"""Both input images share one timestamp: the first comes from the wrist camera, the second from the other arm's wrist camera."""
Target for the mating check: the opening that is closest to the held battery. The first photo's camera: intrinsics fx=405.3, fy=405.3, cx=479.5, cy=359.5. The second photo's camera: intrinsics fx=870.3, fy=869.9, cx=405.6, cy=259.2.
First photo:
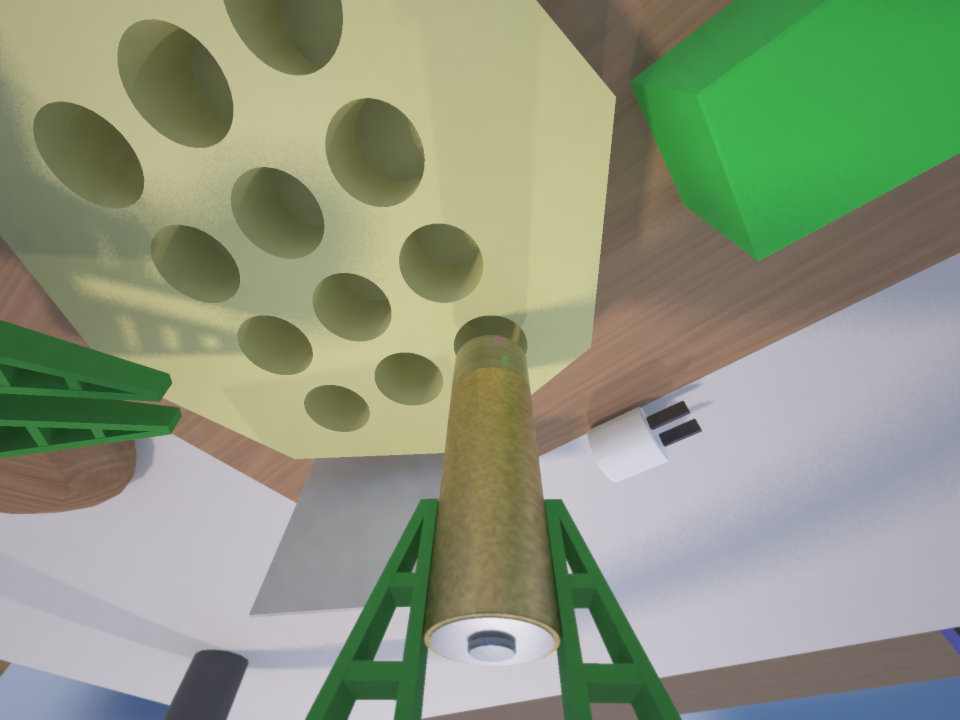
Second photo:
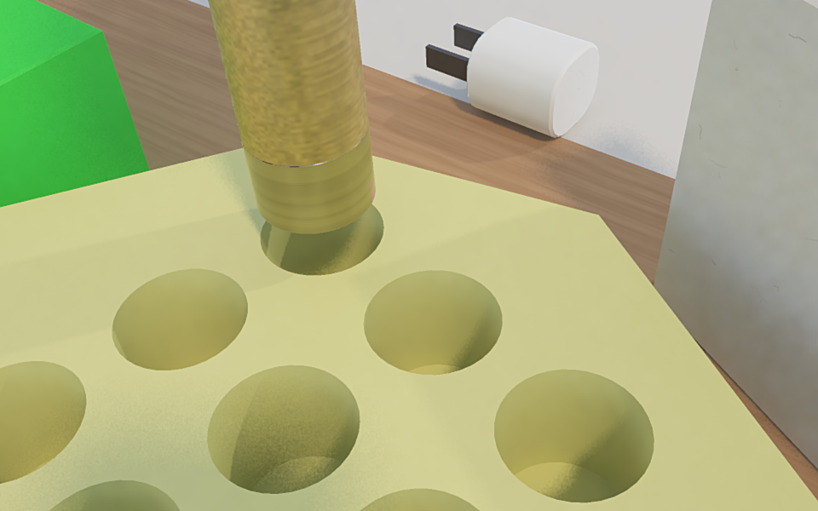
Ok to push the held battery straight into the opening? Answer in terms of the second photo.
Yes. It's lined up and straight, so guide it straight in.
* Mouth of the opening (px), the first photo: [490, 347]
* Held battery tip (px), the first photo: [490, 364]
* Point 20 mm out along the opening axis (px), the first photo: [490, 390]
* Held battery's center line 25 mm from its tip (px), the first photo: [491, 427]
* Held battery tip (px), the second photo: [316, 194]
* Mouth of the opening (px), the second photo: [322, 231]
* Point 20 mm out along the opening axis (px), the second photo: [306, 142]
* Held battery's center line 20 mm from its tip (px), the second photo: [299, 99]
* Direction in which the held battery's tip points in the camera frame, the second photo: [0.06, 0.71, 0.70]
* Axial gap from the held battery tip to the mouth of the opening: 8.7 mm
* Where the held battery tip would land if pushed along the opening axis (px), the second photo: [322, 230]
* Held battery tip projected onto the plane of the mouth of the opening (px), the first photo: [490, 347]
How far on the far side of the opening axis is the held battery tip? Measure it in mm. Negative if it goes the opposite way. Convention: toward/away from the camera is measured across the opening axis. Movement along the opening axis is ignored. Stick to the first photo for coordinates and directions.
+0.1
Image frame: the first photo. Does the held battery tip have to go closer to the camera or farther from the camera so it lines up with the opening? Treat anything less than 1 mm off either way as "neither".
neither
